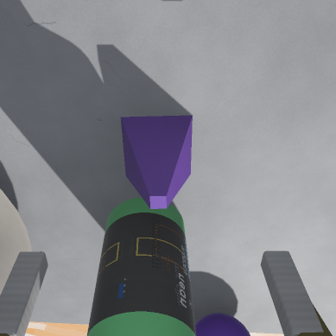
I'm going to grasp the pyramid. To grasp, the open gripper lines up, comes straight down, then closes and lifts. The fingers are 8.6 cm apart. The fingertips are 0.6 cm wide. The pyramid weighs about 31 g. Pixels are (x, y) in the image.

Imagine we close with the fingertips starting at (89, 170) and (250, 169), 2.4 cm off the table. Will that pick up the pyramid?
Yes
